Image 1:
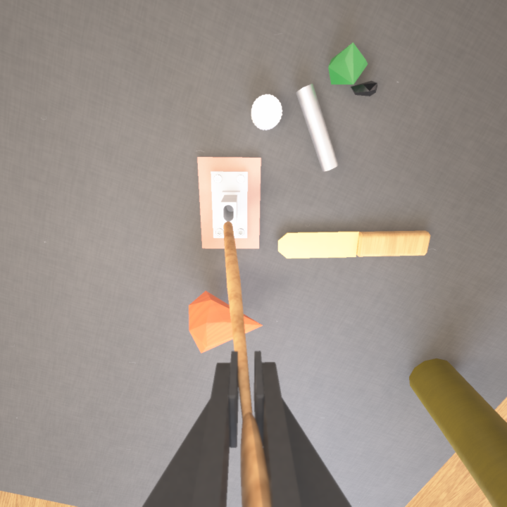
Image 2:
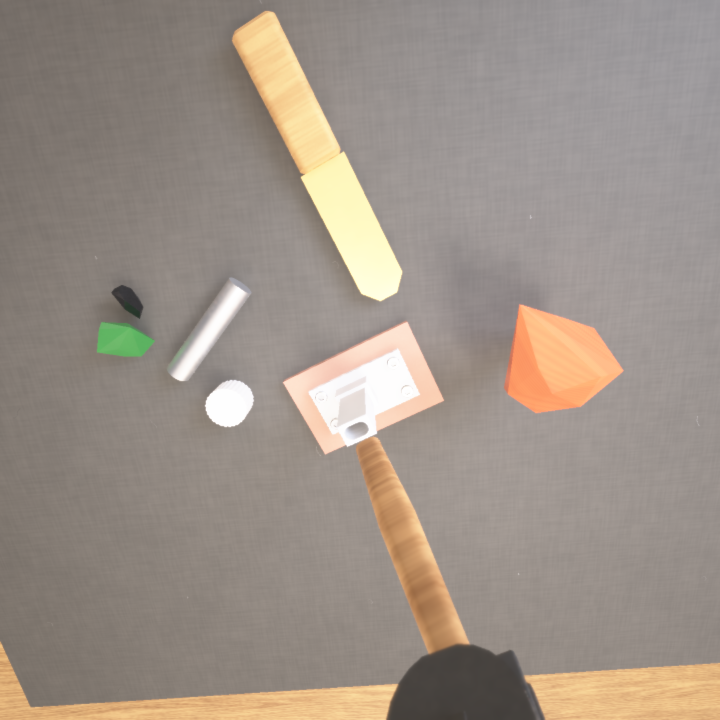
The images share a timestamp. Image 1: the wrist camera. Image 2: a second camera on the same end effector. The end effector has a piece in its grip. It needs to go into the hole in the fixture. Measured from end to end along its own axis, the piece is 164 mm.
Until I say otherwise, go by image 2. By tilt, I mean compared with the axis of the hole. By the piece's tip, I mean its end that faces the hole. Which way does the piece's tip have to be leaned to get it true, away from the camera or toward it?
Toward
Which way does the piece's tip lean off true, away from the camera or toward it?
Away
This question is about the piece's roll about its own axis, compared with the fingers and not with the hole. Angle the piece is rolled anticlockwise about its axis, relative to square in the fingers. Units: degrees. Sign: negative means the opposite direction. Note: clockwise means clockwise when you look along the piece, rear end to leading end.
-0.5
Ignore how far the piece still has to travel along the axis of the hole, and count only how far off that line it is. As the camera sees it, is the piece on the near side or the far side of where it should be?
the near side
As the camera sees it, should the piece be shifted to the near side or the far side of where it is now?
the far side
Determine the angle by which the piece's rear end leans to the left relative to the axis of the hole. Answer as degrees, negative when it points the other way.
-6.3
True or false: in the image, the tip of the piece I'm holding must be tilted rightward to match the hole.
True
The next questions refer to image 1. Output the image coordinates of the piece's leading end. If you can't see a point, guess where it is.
(227, 226)
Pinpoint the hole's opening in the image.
(228, 213)
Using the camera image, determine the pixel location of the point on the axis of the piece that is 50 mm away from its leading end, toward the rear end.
(232, 268)
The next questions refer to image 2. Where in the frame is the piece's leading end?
(366, 443)
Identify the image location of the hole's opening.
(356, 430)
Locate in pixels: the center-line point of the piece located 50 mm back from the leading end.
(388, 498)
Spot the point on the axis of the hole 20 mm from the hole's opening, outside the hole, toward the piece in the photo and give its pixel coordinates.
(356, 453)
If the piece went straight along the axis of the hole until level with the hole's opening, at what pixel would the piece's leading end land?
(365, 425)
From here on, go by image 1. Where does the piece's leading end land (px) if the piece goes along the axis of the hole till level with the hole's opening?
(229, 220)
